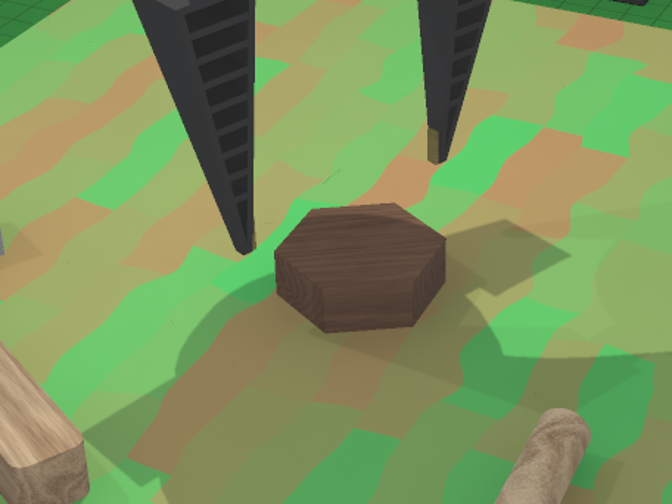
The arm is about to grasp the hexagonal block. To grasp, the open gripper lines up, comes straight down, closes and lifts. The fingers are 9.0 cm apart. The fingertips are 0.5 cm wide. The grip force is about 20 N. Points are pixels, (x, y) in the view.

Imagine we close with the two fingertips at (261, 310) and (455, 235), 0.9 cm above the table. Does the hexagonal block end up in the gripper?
Yes
